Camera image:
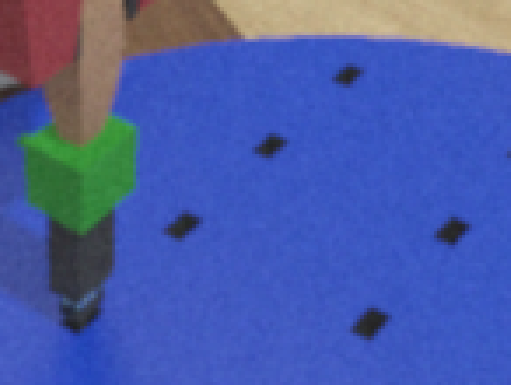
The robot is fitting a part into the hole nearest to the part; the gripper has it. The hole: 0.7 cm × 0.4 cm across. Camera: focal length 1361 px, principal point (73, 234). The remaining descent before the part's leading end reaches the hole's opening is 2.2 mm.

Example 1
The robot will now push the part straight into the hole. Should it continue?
Yes. It's lined up and straight, so slide it straight in.
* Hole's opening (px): (82, 317)
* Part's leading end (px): (82, 307)
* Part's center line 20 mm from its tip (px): (81, 212)
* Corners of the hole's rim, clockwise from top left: (58, 324), (85, 299), (105, 310), (78, 336)
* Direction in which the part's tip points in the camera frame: [0.01, 0.73, 0.68]
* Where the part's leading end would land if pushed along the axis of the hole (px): (82, 317)
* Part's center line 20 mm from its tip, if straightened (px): (81, 212)
